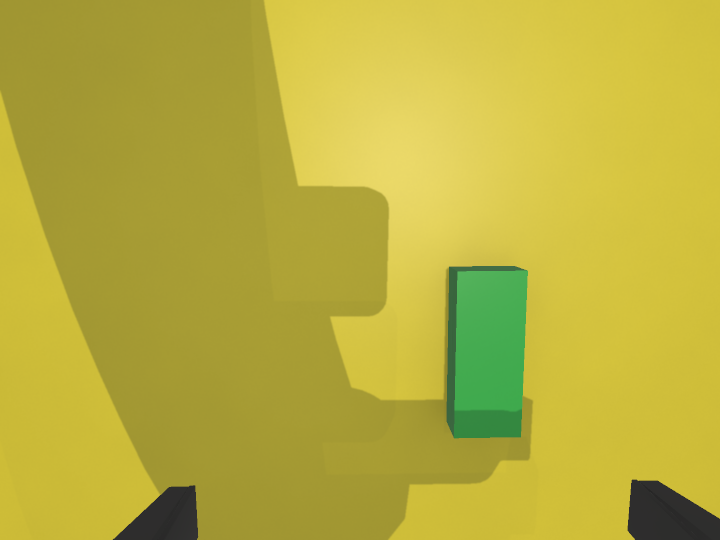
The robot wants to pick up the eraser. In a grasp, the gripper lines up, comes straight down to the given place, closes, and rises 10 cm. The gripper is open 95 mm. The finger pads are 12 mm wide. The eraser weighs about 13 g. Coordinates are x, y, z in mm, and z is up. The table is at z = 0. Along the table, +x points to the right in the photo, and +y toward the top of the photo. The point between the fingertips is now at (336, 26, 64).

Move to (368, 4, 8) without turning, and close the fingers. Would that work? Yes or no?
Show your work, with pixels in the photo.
Open fingertips: (349, 461) and (619, 458)
Their height above the table: 8 mm
Way in: clear.
Between the pads: nothing. They close 4 mm to the side of it.
Answer: No

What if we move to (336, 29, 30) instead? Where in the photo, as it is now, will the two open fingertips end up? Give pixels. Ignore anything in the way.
(236, 423) and (560, 420)
